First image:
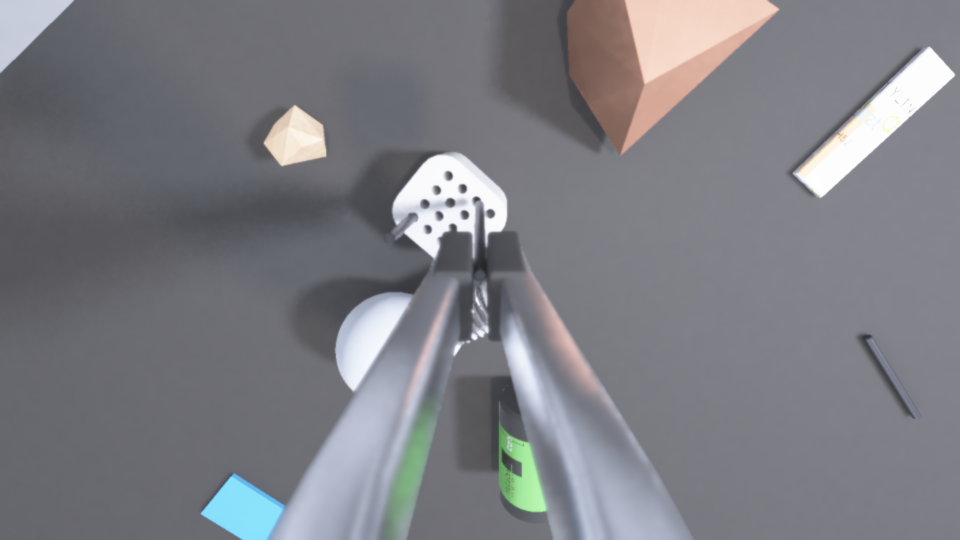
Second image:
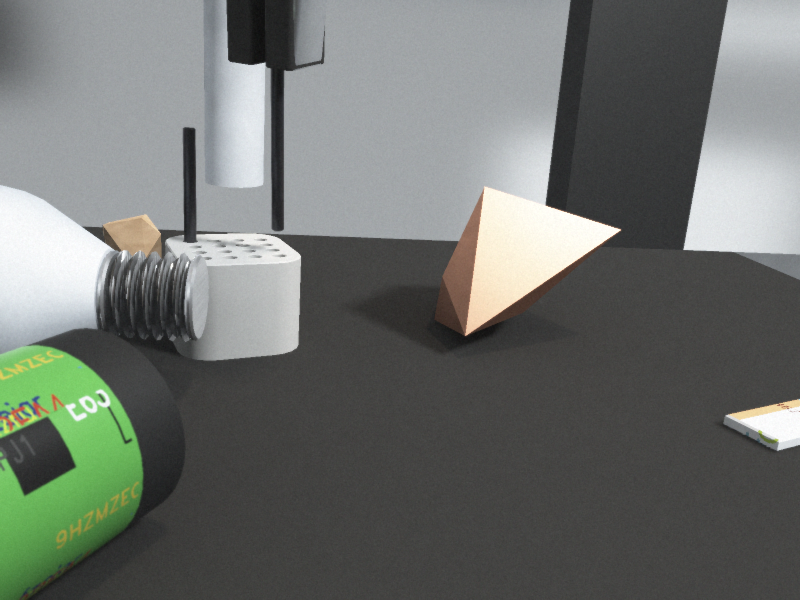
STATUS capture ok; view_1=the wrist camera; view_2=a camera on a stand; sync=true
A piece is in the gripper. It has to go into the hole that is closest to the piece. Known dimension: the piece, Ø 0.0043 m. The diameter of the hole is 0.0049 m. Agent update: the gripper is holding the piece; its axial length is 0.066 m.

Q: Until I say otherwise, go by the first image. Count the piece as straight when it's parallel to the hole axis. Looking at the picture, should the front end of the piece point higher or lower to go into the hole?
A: lower
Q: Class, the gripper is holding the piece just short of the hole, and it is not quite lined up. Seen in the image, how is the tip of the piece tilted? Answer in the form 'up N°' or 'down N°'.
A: up 9°
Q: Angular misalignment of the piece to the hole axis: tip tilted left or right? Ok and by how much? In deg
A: left, 4°
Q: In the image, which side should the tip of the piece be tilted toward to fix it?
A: Right
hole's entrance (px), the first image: (476, 201)
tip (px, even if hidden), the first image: (479, 204)
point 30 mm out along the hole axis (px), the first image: (470, 213)
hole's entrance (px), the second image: (272, 249)
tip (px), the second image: (277, 230)
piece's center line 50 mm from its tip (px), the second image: (277, 83)
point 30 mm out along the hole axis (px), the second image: (274, 164)
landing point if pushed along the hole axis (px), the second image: (277, 250)
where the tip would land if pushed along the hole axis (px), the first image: (481, 202)
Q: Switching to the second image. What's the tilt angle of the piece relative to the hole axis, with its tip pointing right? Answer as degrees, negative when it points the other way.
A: +1
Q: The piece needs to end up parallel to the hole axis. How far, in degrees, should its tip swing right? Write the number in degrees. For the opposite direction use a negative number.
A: -1
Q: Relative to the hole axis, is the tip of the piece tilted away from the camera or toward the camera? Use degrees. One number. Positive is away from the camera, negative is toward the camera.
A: +9
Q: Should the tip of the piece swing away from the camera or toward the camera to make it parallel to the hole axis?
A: toward
